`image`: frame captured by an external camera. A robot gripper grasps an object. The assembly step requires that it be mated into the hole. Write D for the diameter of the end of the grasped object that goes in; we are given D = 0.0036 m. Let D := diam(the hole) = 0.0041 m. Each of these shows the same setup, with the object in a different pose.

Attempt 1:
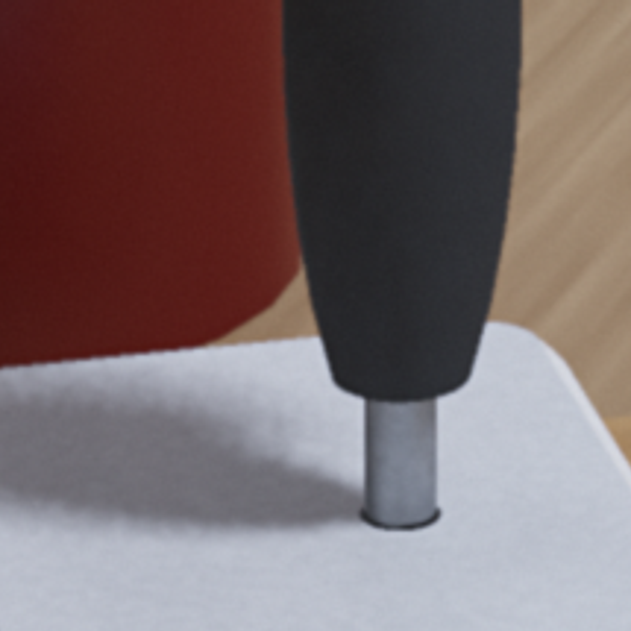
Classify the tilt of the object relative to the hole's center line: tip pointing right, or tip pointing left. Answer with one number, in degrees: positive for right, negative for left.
0

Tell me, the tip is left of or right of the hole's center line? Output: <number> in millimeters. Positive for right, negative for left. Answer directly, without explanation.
0

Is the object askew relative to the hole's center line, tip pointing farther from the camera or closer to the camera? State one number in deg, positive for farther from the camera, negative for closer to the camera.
0

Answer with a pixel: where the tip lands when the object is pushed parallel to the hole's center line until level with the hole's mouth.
(400, 513)

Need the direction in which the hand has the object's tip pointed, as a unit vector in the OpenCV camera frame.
[0.06, 0.86, 0.51]

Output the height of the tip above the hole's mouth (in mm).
0 mm

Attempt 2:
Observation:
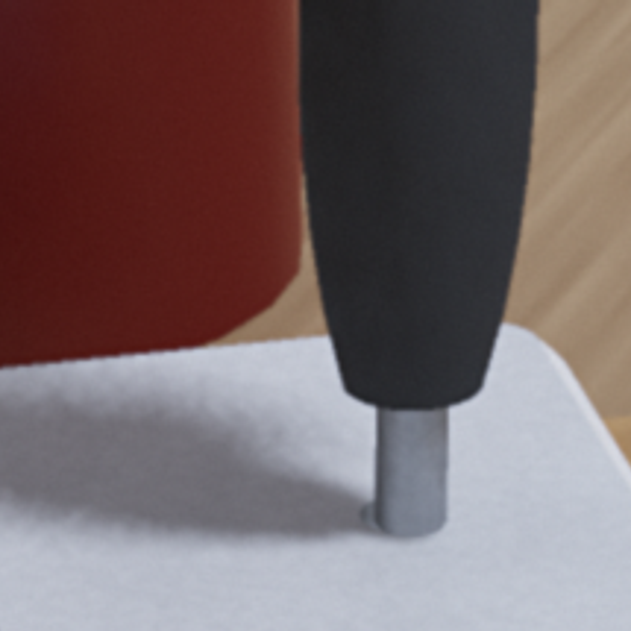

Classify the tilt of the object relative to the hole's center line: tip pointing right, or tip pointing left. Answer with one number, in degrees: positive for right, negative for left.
-1

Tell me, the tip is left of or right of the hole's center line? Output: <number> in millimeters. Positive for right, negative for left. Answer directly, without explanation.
+1

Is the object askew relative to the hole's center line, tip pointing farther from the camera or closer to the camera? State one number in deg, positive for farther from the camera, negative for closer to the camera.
-1

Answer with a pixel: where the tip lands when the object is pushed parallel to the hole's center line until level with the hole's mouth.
(410, 525)

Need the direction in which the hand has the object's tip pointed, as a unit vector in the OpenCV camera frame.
[0.05, 0.87, 0.50]

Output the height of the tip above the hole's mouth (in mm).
0 mm

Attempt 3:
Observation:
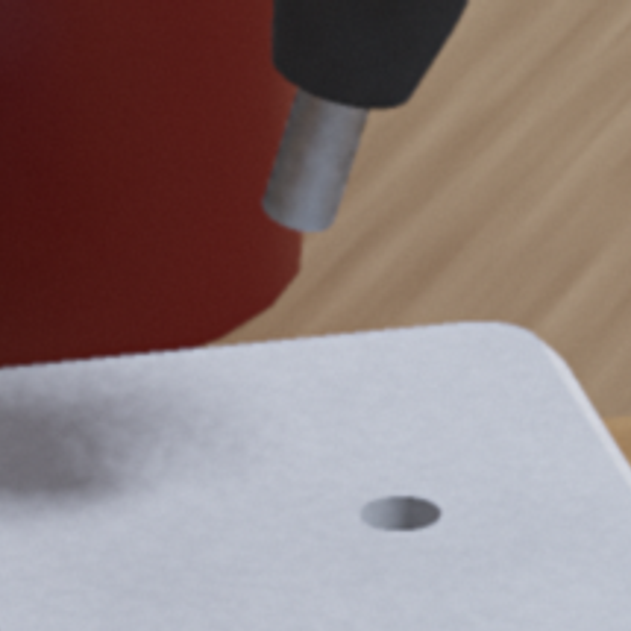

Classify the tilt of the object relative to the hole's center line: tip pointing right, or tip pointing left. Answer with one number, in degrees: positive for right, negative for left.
-17

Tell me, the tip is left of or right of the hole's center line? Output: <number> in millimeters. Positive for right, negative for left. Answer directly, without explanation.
-5

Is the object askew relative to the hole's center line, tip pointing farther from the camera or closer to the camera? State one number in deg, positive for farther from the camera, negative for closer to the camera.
+4

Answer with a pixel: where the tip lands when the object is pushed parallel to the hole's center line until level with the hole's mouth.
(300, 514)

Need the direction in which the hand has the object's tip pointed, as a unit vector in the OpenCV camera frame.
[-0.22, 0.79, 0.58]

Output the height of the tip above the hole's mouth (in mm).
16 mm

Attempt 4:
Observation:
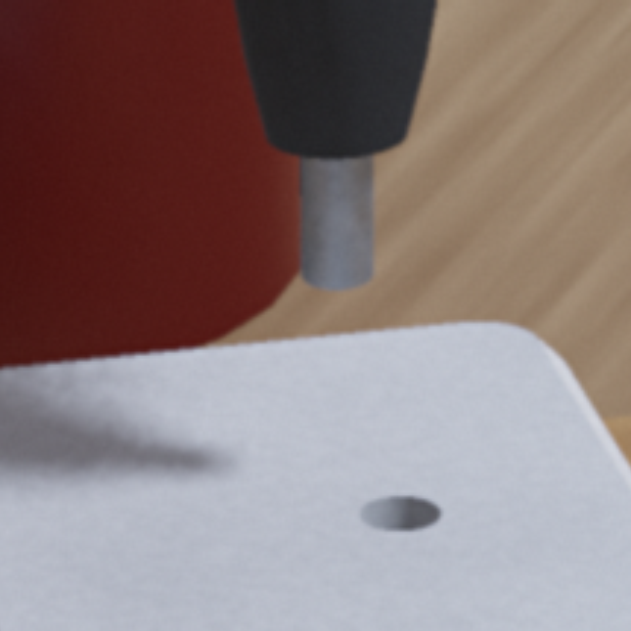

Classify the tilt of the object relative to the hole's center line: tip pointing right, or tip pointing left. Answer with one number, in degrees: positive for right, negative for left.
0

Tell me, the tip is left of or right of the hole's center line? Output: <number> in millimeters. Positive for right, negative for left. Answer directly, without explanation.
-3

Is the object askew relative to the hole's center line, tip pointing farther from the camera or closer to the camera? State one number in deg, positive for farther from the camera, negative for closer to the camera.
0

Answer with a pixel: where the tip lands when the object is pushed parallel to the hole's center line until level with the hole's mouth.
(338, 480)

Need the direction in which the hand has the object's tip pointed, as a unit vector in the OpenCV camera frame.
[0.06, 0.86, 0.51]

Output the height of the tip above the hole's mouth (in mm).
11 mm

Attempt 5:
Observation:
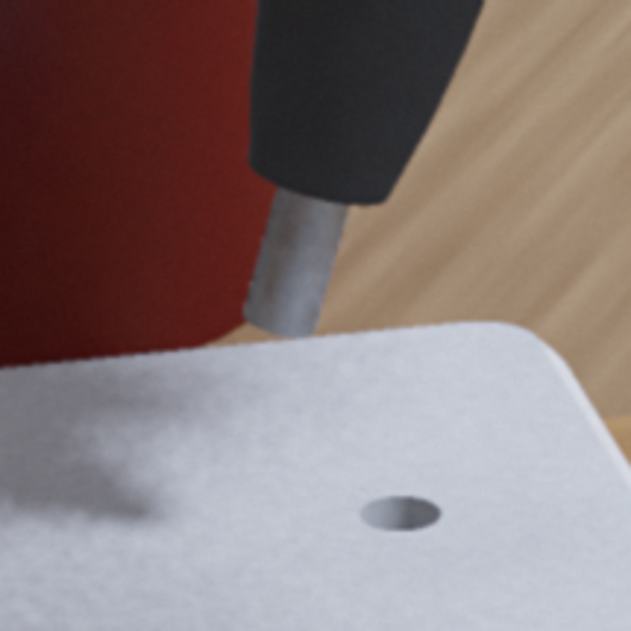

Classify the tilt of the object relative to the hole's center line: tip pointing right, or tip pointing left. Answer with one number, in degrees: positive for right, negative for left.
-16

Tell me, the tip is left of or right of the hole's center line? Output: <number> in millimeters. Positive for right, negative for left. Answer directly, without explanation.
-6

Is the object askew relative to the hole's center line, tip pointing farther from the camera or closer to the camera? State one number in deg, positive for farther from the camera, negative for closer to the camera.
-5

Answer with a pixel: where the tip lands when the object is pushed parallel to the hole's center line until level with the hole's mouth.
(281, 530)

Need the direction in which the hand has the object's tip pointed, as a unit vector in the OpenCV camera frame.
[-0.22, 0.87, 0.45]

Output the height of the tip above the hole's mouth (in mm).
11 mm

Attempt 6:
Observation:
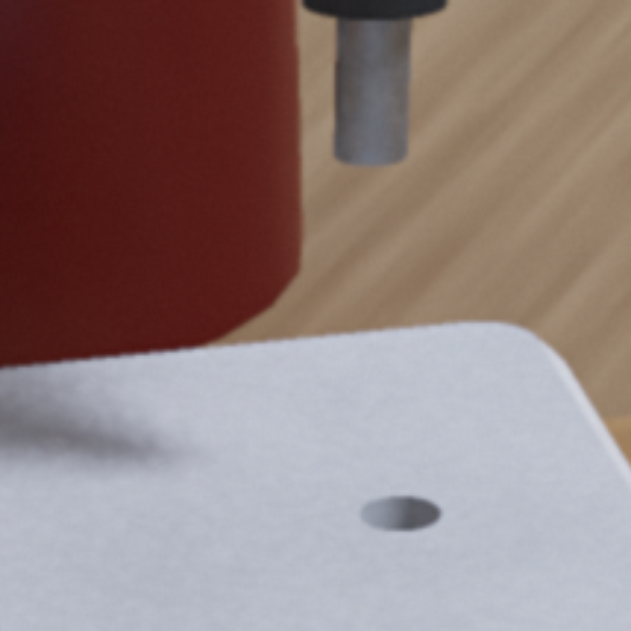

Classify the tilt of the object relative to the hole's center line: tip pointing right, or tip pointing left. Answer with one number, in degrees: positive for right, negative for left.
-1

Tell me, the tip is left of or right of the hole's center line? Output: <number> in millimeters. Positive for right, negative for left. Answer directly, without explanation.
-1

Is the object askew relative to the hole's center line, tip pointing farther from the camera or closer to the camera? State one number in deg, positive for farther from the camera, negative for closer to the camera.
-6

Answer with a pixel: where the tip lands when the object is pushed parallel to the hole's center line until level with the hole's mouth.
(370, 482)

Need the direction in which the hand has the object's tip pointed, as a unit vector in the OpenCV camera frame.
[0.02, 0.91, 0.42]

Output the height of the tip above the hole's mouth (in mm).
17 mm
